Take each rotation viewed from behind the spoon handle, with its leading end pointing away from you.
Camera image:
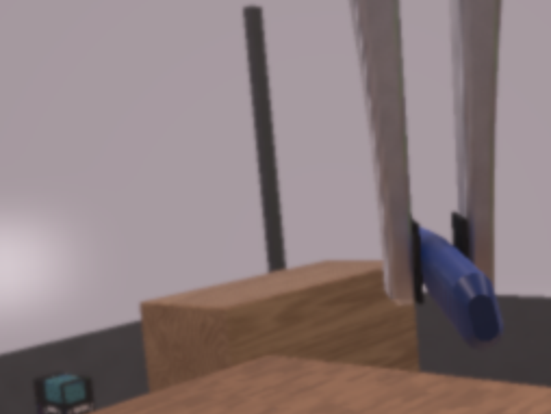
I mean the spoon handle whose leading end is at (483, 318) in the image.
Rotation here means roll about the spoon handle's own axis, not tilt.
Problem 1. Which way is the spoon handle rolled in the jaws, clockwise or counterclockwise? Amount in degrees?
Clockwise, 12°
